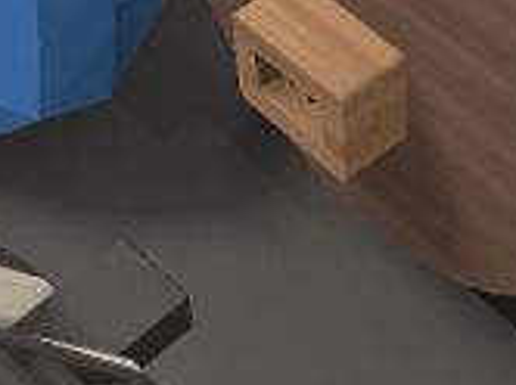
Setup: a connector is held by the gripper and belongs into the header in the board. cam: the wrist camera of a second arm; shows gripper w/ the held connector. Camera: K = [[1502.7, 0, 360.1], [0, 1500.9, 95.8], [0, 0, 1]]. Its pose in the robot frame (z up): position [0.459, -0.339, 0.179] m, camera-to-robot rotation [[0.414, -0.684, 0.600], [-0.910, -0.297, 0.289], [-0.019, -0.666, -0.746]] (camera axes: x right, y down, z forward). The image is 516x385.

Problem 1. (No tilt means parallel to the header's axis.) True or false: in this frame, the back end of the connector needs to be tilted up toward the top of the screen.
True

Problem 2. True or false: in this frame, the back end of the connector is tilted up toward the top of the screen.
False

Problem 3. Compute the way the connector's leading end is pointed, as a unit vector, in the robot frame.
[0.94, -0.33, 0.01]

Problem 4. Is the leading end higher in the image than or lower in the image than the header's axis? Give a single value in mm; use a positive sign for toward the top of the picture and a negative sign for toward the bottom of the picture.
-9.2

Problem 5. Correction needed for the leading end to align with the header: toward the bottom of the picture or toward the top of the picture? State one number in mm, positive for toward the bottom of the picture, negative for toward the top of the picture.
-9.2

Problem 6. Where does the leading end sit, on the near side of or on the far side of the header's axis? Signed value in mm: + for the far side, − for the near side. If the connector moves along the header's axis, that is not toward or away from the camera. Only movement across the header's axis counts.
7.7

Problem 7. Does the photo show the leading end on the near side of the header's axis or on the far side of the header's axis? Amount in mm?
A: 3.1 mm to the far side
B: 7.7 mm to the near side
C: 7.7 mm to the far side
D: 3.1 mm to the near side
C

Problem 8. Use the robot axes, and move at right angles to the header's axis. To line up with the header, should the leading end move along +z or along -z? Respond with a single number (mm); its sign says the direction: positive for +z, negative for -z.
11.5

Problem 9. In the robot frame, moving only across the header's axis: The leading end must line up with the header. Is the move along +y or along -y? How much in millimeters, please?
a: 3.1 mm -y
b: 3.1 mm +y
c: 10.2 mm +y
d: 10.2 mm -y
b

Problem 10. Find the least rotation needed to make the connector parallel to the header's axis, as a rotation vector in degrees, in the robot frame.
[0, 1, -4]

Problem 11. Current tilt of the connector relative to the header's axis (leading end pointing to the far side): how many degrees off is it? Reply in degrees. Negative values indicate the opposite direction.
2

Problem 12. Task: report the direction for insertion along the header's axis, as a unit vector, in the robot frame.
[0.92, -0.39, 0.00]

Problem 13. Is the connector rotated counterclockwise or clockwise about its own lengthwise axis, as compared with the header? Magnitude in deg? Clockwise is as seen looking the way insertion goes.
3 deg clockwise

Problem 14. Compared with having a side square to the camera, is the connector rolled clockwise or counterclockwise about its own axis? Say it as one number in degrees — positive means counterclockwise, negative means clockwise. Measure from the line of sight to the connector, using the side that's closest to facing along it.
29

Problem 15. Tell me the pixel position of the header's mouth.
(288, 97)

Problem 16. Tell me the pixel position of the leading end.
(160, 281)

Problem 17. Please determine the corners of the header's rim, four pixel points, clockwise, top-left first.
(253, 49), (320, 104), (323, 145), (258, 91)

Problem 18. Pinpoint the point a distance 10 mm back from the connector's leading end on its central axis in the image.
(94, 334)

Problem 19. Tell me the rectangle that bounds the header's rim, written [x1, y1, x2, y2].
[253, 49, 323, 145]

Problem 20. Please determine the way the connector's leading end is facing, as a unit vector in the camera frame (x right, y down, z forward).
[0.69, -0.55, 0.46]

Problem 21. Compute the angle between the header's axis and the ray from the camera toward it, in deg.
66

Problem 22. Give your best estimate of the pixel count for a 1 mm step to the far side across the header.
3.4

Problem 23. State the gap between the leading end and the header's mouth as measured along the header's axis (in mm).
23.5

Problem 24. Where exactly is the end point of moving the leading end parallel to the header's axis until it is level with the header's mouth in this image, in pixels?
(310, 174)

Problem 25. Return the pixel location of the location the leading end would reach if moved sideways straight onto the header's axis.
(129, 204)

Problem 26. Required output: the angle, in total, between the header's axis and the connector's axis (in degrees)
4
